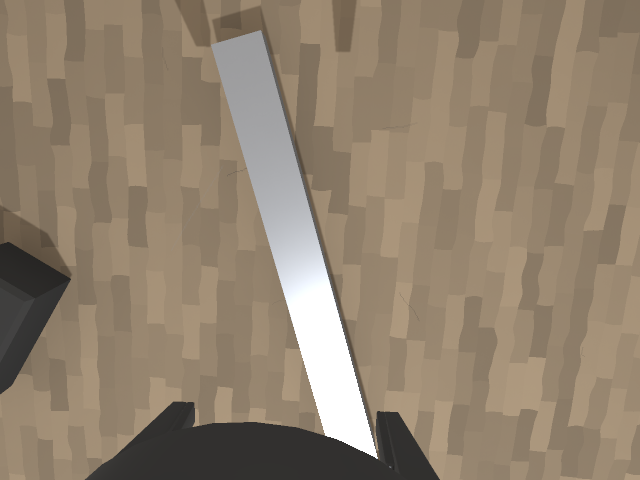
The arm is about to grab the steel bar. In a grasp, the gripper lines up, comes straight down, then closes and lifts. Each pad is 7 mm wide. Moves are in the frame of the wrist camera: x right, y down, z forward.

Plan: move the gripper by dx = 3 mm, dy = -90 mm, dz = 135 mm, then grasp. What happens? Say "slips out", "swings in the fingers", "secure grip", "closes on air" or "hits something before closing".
hits something before closing

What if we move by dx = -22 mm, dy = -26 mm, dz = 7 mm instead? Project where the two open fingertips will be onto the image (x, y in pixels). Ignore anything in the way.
[132, 323] and [304, 331]

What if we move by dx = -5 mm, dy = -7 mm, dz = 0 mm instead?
[178, 389] and [359, 398]

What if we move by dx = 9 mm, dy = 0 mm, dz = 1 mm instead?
[225, 410] and [404, 419]

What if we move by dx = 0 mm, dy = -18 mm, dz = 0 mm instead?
[195, 353] and [375, 361]

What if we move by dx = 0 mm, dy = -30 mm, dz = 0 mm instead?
[195, 314] and [375, 322]

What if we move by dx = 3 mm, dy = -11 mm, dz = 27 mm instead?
[223, 354] and [375, 361]

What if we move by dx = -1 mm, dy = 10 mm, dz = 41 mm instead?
[219, 400] and [360, 407]

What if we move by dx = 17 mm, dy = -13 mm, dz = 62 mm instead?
[271, 330] and [398, 336]
